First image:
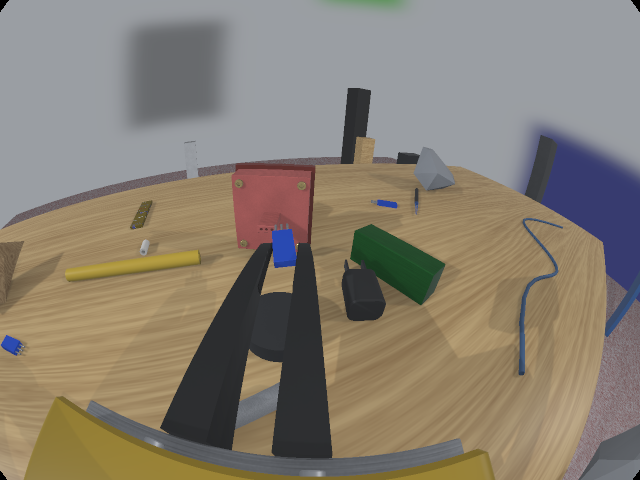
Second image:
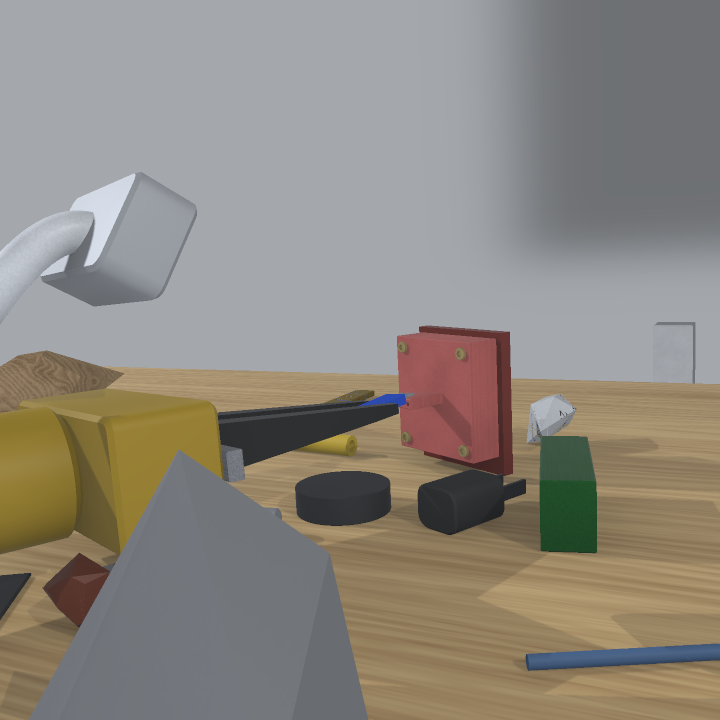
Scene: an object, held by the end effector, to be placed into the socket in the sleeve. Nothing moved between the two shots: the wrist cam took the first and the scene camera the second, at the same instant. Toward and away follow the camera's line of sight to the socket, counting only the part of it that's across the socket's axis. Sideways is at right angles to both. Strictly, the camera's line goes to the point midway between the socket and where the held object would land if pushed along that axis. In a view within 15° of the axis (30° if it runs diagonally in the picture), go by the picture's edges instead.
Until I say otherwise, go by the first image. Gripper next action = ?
Swing the object's back end 13 deg left and 2 deg toward the camera, pivoting on its leading end. Turn it 4 deg clockwise, as seen from its back end. Shift the object 0.8 cm left and 1.0 cm away from the camera. Then push it straight in.
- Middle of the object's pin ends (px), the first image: (281, 224)
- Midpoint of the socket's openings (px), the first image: (266, 229)
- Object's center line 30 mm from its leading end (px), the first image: (284, 257)
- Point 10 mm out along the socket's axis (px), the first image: (263, 237)
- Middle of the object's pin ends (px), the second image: (407, 393)
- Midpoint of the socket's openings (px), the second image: (402, 403)
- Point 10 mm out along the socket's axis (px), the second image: (387, 406)
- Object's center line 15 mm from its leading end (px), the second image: (387, 402)
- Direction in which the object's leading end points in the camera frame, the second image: [0.66, -0.24, 0.71]
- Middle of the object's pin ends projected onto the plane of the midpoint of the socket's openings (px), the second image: (416, 392)
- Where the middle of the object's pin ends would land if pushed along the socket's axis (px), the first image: (282, 220)
